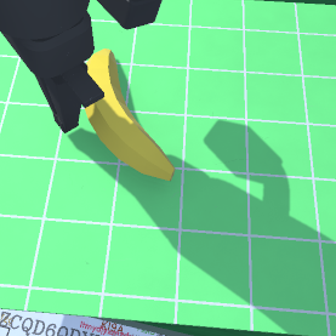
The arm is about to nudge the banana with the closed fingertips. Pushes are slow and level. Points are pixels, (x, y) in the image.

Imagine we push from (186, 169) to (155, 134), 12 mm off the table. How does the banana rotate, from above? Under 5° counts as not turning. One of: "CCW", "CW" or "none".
none
